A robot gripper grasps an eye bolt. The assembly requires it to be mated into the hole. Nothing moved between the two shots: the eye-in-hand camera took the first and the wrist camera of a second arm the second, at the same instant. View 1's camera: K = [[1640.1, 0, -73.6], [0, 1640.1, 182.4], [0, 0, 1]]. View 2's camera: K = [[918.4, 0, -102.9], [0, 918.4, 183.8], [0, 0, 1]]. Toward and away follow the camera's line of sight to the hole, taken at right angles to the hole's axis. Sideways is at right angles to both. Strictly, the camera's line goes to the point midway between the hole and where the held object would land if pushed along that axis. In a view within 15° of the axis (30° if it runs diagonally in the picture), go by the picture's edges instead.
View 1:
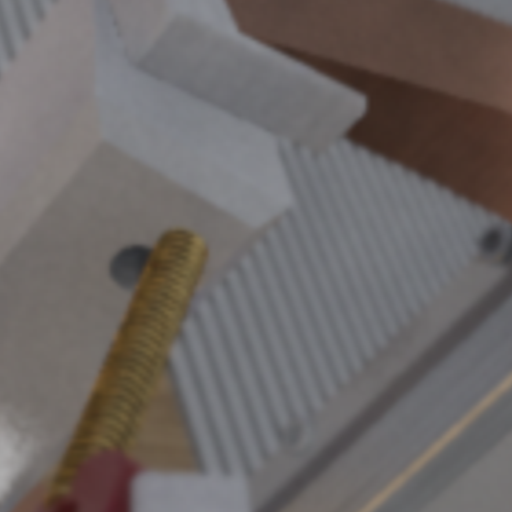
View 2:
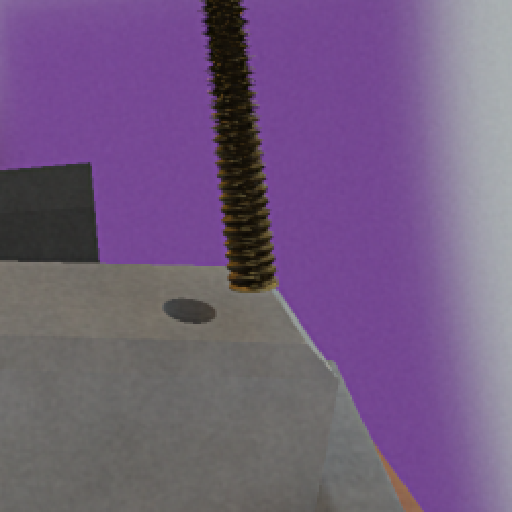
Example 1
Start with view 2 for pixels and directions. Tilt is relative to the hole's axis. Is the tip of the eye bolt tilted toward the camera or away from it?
toward
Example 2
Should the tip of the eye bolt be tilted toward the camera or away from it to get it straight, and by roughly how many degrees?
Away from the camera, 10°
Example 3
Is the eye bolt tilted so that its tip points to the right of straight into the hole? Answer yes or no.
yes
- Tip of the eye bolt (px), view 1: (182, 248)
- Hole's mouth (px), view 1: (137, 268)
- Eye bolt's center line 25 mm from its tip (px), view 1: (90, 470)
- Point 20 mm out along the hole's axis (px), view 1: (146, 444)
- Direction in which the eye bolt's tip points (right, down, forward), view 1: [0.35, -0.52, 0.78]
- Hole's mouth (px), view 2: (189, 310)
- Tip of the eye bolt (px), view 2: (253, 287)
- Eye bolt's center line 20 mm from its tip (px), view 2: (227, 45)
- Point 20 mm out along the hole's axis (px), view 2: (215, 79)
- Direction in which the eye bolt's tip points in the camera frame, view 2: [0.15, 0.98, 0.11]
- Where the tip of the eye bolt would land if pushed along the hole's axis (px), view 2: (249, 314)
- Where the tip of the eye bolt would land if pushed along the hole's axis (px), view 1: (180, 228)
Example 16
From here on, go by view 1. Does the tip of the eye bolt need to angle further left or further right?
Further left
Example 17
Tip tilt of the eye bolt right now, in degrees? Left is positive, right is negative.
-16°
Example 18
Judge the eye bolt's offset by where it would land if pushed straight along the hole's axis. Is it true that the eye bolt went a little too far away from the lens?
No
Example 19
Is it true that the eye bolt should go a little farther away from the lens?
Yes
